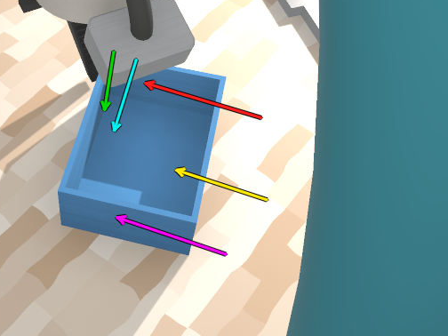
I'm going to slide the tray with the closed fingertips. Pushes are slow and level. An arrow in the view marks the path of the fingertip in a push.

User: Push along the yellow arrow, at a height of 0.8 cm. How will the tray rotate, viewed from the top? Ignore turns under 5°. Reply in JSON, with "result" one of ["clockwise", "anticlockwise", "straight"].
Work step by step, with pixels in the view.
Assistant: The push goes from (266, 199) to (176, 170).
In the view, it goes mostly left.
The center of mass is at (144, 154). Projected to the push's height, it's at (144, 161).
The push's line passes through the center of mass.
Pushing left, through the center of mass, slides it with almost no turn.
Answer: {"result": "straight"}
